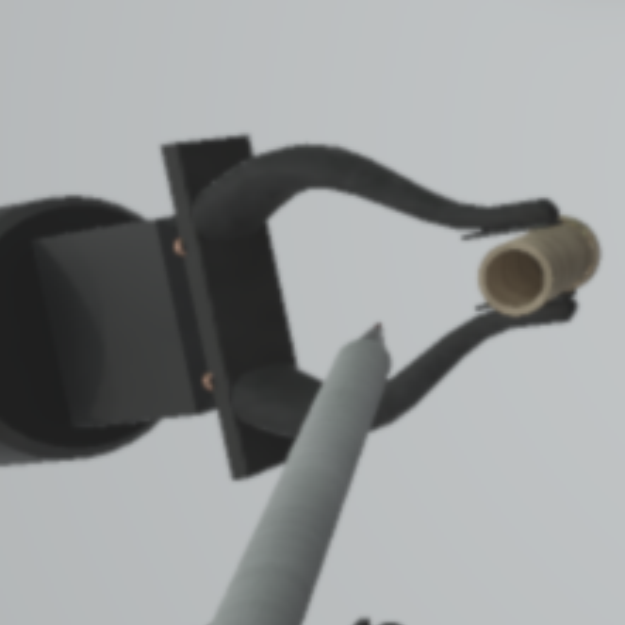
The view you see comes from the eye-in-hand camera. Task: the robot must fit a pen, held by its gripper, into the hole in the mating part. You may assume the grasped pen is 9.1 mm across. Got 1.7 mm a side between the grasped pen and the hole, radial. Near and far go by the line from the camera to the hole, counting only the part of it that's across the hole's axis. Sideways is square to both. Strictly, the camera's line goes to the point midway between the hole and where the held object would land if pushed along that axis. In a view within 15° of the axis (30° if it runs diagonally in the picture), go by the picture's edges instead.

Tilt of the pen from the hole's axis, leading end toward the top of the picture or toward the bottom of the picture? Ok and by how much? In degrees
up, 13.8°

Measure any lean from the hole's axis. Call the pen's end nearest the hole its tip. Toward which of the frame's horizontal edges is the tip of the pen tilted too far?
Toward the top edge

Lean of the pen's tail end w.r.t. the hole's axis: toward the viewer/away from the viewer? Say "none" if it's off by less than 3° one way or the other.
toward

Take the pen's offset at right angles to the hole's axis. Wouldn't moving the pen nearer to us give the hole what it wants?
Yes
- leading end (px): (379, 324)
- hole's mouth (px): (514, 278)
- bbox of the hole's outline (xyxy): [484, 249, 544, 307]
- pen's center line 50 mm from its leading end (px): (335, 431)
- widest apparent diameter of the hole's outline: 60 px
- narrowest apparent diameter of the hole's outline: 58 px
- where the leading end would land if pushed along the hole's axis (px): (431, 299)
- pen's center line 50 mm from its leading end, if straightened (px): (244, 389)
